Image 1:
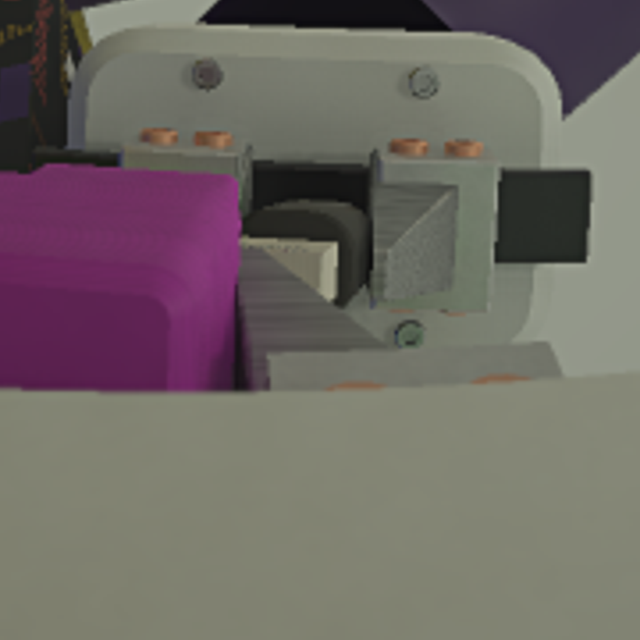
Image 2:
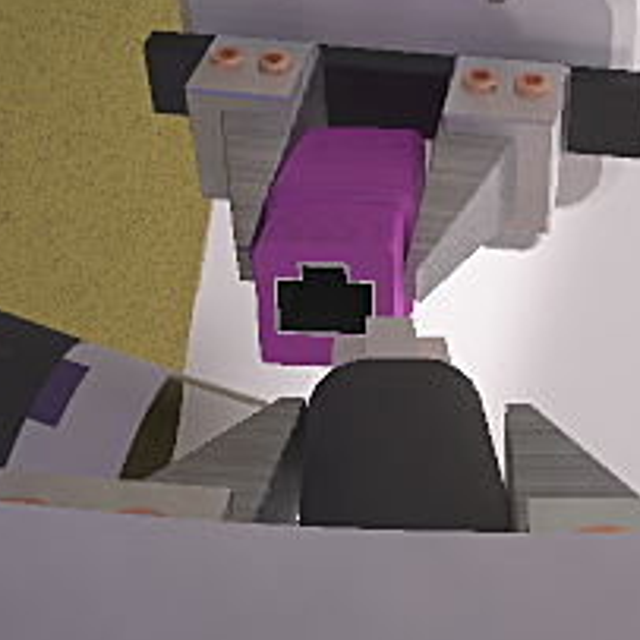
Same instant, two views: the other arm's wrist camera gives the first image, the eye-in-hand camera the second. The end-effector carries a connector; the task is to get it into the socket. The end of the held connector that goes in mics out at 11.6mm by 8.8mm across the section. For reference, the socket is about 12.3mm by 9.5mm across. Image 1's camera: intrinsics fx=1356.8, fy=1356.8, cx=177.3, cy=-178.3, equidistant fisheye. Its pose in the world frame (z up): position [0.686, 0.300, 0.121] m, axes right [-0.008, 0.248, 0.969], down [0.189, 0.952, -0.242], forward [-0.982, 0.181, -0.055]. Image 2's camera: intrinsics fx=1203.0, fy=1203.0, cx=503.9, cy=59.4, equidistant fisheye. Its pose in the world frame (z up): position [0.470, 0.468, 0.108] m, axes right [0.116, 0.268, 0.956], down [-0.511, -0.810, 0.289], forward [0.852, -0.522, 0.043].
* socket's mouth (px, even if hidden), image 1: (134, 264)
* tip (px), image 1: (268, 279)
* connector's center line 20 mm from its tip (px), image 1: (294, 263)
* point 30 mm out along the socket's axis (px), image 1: (175, 210)
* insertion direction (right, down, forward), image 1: [-0.12, -0.12, -0.99]
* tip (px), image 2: (390, 365)
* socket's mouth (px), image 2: (325, 307)
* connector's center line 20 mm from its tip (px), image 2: (397, 447)
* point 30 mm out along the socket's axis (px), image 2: (289, 426)
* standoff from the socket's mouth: 28 mm
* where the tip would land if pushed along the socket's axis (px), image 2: (407, 261)
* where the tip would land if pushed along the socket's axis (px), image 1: (250, 345)
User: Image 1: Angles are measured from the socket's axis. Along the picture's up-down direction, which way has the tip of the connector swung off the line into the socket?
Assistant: Upward
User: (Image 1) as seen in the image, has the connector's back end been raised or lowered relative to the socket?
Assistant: it's been lowered.
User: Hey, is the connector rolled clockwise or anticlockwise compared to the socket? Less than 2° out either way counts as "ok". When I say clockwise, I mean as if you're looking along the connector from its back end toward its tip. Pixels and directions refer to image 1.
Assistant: ok
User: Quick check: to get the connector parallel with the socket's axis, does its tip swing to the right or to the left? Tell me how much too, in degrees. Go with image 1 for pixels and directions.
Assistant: 6° right
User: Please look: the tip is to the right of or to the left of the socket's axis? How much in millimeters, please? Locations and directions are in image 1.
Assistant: 10 mm right
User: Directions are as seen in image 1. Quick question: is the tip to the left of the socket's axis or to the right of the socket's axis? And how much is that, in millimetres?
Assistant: 10 mm right
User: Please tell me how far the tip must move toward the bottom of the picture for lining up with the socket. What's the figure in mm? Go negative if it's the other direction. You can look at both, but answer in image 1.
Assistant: -7
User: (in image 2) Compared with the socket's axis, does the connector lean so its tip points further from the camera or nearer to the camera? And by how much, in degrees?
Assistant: 8° further
